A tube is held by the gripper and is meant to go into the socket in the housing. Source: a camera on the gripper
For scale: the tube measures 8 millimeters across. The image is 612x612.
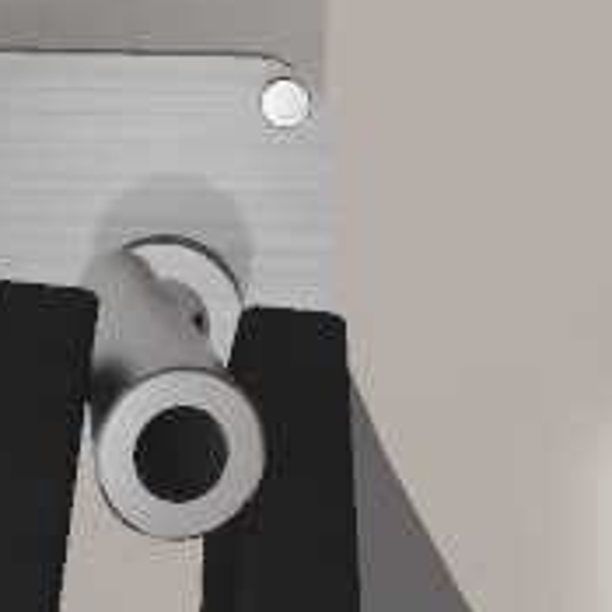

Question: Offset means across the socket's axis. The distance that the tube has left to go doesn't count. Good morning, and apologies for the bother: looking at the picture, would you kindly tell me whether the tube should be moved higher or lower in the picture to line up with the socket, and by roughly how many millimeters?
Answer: Lower, by 8 mm
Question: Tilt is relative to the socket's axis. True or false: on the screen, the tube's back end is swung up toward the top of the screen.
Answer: True
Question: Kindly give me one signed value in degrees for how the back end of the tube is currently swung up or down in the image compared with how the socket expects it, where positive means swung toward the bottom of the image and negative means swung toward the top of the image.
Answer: -4.9°
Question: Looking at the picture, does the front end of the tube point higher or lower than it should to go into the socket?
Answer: lower
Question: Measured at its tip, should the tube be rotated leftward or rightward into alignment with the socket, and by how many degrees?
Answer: Rightward, 8.2°
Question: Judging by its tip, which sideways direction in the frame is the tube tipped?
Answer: Left
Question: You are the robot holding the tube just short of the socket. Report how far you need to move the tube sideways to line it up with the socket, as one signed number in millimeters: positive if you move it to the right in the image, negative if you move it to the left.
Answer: +3 mm
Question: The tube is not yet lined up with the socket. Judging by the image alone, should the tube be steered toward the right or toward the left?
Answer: Toward the right
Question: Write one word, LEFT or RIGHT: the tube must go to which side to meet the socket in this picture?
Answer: RIGHT
